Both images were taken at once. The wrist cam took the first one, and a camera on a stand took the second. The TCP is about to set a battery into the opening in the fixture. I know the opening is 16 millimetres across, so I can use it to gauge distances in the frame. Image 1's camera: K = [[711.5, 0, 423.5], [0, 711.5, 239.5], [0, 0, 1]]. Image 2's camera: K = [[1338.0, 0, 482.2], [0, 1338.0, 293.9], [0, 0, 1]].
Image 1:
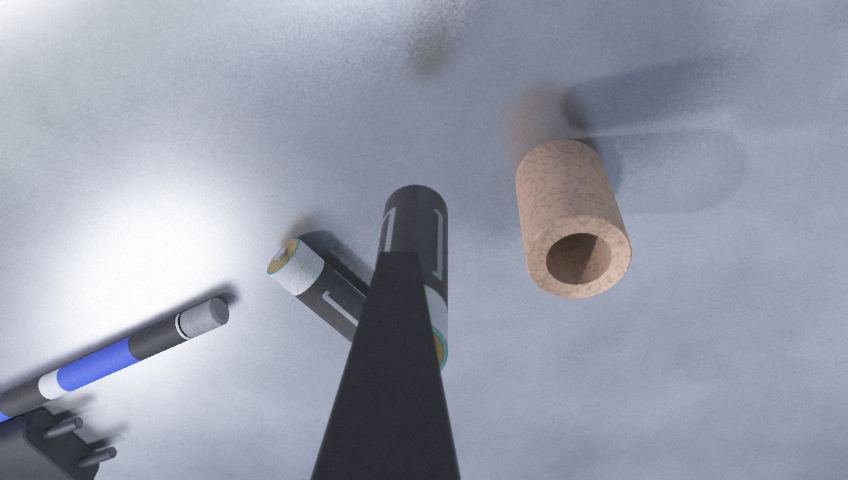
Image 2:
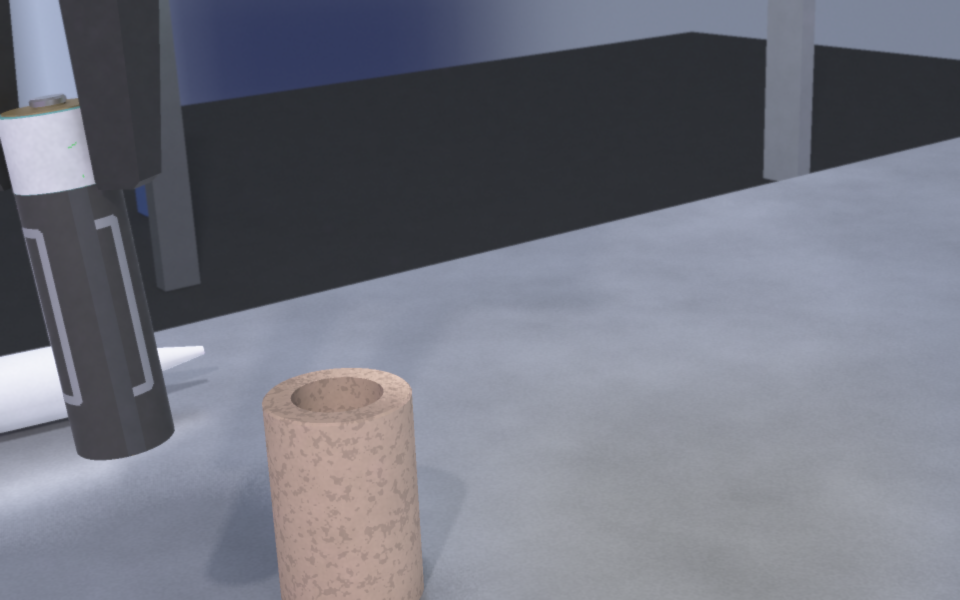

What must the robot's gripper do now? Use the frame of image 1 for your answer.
Tilt the battery's rear end 6° farther from the camera, pivoting on its tip. Move the battery 37 mm right and 23 mm farther from the camera. Then push it straight in.
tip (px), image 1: (415, 212)
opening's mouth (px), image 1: (578, 259)
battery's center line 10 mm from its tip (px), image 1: (414, 234)
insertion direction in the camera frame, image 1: [0.04, -0.58, 0.81]
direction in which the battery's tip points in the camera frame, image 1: [0.03, -0.49, 0.87]
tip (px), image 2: (126, 442)
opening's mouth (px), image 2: (337, 394)
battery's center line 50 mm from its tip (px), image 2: (49, 106)
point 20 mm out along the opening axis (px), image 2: (328, 284)
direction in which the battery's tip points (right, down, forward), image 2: [0.14, 0.95, 0.27]
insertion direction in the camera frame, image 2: [0.04, 0.95, 0.31]
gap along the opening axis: 7 mm
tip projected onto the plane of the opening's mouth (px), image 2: (132, 487)
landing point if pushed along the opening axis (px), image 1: (417, 195)
